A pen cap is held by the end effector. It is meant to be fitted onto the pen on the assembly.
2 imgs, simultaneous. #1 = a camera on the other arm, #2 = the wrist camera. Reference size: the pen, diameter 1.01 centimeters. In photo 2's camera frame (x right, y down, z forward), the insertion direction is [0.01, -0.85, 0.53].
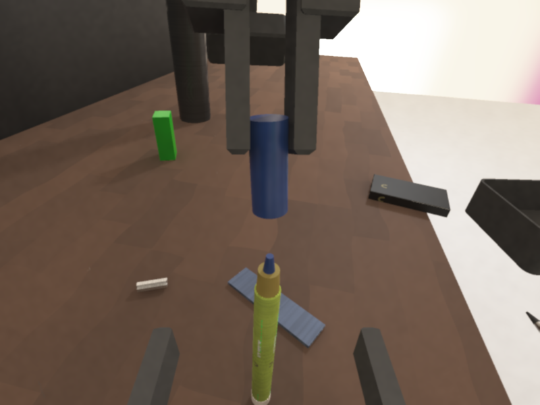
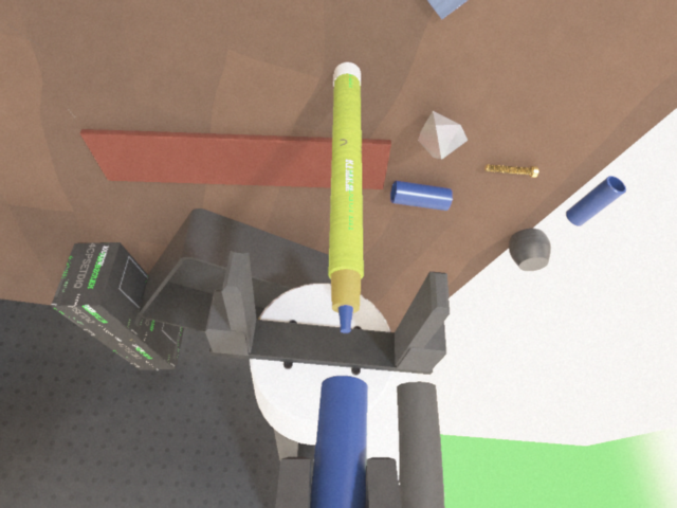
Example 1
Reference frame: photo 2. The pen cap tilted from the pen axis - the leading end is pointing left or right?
Right

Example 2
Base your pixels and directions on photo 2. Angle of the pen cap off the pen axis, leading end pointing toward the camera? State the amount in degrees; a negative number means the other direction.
-8

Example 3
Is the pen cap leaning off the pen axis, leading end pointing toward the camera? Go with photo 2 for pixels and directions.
No

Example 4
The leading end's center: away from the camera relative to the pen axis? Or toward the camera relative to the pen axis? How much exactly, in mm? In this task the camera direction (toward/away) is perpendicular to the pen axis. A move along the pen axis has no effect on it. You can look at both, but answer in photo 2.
Toward, 5 mm

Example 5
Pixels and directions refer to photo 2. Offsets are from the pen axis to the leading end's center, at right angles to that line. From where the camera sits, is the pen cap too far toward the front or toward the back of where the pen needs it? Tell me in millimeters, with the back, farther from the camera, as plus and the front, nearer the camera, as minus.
-5 mm

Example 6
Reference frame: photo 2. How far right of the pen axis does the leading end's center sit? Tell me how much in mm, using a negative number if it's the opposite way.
0
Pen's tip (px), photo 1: [269, 256]
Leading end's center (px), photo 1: [269, 210]
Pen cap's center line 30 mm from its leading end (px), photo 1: [268, 129]
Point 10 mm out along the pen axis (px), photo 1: [271, 236]
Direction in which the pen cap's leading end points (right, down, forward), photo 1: [0.03, 0.90, 0.44]
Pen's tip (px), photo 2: [345, 331]
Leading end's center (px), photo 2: [344, 385]
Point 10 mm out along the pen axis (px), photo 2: [345, 362]
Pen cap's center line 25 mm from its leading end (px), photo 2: [339, 482]
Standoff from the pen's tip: 18 mm
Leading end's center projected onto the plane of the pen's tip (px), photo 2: [345, 324]
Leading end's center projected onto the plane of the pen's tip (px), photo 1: [267, 246]

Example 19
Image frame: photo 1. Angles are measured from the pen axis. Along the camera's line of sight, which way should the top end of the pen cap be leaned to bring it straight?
Toward the camera

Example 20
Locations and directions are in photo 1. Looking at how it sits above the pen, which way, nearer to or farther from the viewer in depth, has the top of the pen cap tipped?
Away from the viewer
